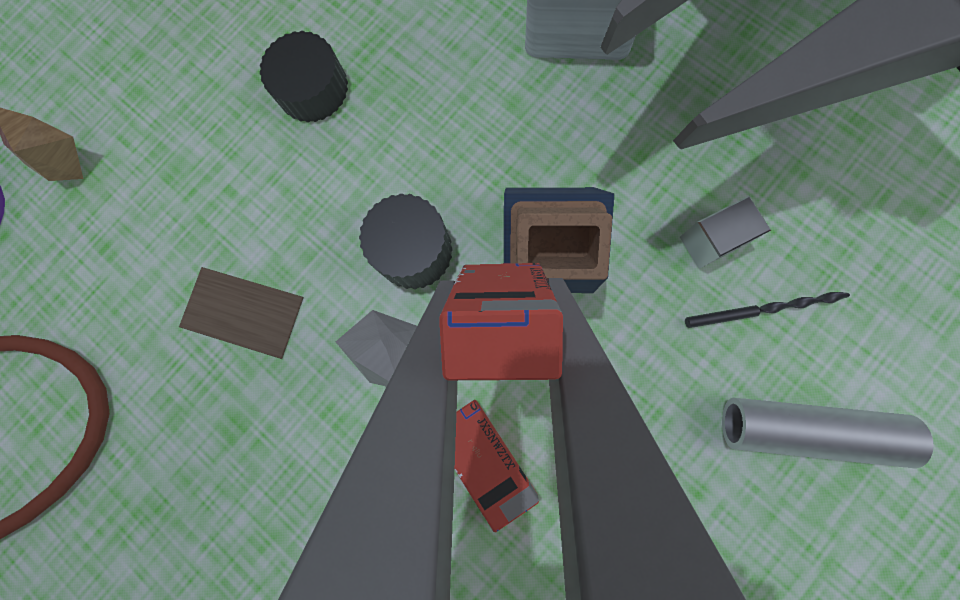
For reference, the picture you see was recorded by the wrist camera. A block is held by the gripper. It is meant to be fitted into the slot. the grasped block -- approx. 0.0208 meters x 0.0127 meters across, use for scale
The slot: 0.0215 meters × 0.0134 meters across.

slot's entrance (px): x=563, y=247
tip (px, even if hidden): x=501, y=287
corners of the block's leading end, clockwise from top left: x=463, y=266, x=539, y=264, x=539, y=307, x=465, y=308
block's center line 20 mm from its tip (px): x=501, y=307
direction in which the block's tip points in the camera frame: [0.05, -0.27, 0.96]
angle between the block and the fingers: 39 degrees

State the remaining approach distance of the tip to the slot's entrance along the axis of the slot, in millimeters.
Hard to tell from nearly end-on: probably 20 to 36 mm. A look from the side would help.
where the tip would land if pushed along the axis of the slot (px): x=503, y=267
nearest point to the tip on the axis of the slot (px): x=573, y=264
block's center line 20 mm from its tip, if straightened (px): x=499, y=310

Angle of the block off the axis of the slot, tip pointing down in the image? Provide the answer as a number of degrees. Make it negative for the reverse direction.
2

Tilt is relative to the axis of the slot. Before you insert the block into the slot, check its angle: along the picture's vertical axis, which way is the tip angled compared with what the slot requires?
Down

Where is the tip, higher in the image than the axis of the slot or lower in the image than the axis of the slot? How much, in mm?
6 mm lower

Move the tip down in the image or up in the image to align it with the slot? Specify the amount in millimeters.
6 mm up

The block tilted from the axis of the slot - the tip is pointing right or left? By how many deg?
1 degree left
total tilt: 2 degrees
